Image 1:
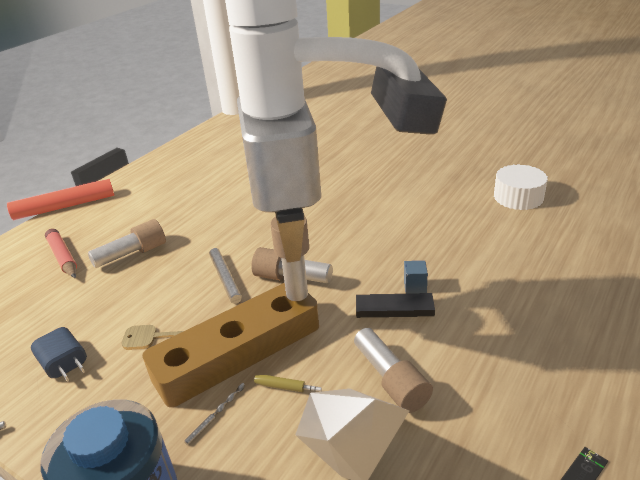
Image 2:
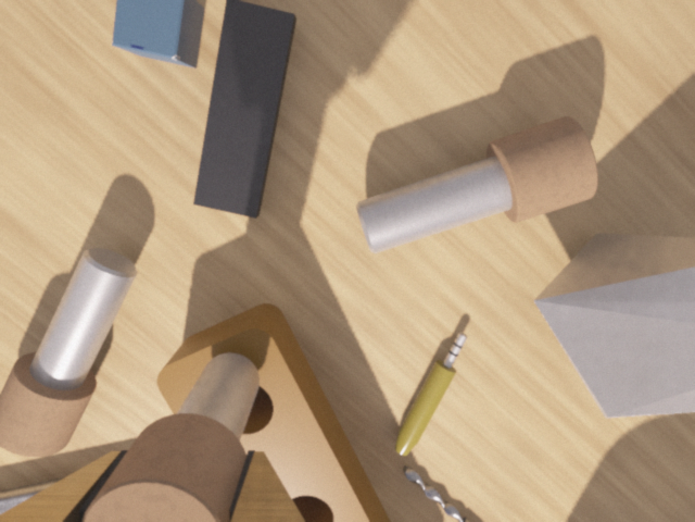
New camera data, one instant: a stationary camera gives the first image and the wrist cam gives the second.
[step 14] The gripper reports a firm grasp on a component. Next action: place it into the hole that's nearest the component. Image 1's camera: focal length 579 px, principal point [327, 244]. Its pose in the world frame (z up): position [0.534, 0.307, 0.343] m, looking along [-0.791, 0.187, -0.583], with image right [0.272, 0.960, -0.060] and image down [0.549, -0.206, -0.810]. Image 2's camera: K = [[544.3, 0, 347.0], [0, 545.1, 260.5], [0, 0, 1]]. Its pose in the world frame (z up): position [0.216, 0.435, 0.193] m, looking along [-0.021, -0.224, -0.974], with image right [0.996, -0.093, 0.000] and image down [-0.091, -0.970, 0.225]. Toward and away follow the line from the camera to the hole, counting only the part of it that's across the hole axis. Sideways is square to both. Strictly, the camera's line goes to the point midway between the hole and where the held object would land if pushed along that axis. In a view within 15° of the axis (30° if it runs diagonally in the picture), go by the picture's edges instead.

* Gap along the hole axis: 4.7 mm
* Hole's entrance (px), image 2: [244, 408]
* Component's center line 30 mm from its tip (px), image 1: [293, 266]
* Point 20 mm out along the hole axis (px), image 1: [280, 285]
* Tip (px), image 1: [297, 294]
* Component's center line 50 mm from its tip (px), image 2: [186, 472]
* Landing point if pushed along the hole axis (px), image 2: [234, 371]
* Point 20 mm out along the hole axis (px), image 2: [232, 441]

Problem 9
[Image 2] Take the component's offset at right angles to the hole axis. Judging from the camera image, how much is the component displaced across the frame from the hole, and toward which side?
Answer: 7.6 mm toward the left

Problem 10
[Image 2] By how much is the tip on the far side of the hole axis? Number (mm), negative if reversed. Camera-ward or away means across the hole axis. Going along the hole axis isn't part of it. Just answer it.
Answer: -11.0

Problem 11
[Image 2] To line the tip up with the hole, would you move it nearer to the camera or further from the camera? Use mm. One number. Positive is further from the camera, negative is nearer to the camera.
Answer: 11.0
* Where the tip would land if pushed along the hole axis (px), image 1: [297, 299]
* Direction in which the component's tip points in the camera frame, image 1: [0.06, 0.81, 0.58]
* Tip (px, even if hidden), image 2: [231, 378]
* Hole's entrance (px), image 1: [282, 303]
